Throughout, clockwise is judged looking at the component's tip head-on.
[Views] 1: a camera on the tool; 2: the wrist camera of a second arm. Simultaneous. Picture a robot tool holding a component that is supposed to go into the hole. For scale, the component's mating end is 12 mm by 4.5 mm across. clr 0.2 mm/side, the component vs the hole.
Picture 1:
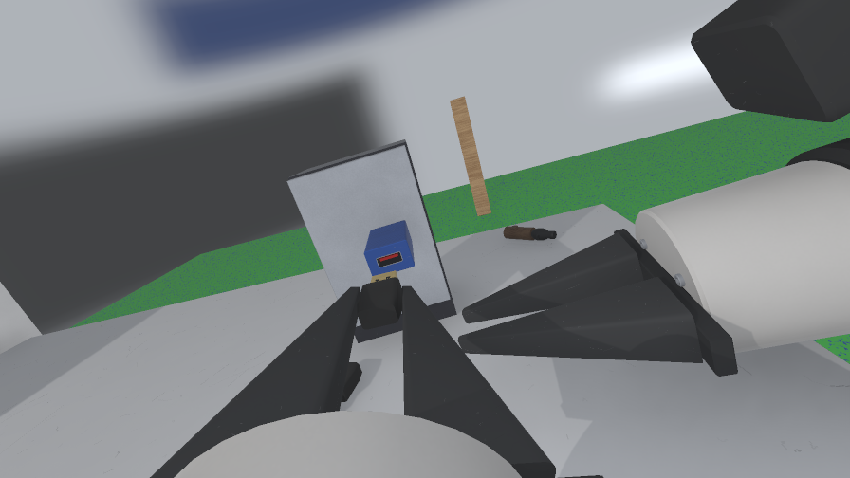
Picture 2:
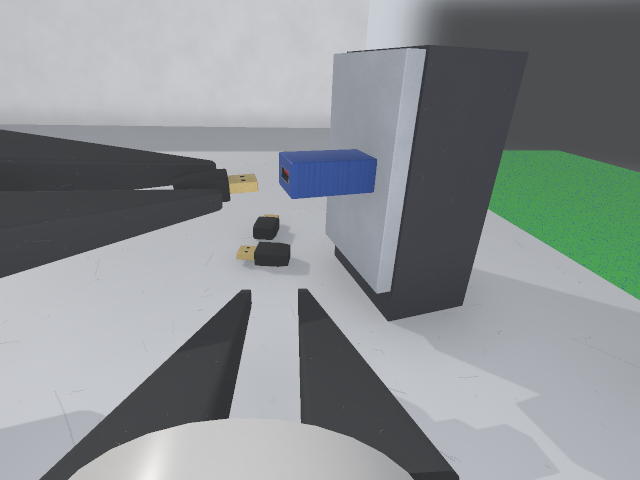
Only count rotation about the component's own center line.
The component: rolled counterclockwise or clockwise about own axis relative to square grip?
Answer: Clockwise
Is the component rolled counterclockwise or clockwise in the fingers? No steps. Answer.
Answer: Clockwise
